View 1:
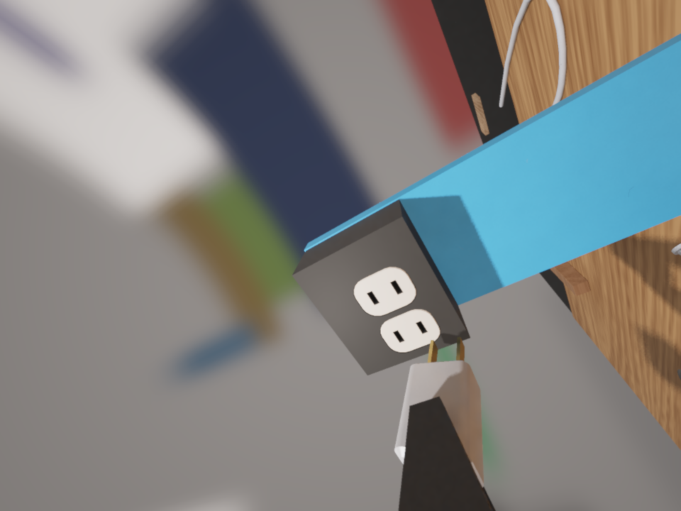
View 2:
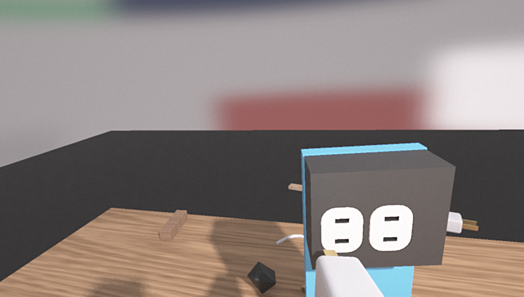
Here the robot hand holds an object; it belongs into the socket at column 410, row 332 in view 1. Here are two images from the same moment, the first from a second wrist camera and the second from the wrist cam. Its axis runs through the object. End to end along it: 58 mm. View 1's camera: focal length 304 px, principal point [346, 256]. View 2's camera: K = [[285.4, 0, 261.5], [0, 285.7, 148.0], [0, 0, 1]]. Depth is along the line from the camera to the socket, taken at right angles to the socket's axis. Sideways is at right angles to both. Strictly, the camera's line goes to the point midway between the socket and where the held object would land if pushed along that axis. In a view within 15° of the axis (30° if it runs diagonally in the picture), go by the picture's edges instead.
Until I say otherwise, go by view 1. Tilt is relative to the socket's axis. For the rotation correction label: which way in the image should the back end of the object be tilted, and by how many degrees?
Right, 14°
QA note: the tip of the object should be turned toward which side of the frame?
Left
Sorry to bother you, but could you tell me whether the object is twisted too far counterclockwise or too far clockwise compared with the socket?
Clockwise
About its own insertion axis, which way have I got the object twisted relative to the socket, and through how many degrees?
Clockwise, through 6 degrees.
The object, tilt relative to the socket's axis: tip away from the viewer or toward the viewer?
Toward
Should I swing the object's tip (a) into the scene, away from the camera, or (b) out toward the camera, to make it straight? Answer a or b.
a
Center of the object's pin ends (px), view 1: [447, 342]
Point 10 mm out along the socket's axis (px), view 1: [411, 345]
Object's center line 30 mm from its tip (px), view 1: [443, 398]
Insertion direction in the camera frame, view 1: [0.11, -0.43, 0.90]
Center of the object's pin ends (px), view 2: [328, 262]
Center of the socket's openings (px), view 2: [342, 231]
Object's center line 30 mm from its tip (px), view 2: [341, 293]
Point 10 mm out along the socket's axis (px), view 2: [346, 242]
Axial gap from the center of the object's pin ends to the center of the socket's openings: 6.4 mm
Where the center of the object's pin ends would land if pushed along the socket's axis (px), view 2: [325, 254]
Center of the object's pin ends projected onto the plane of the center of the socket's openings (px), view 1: [444, 333]
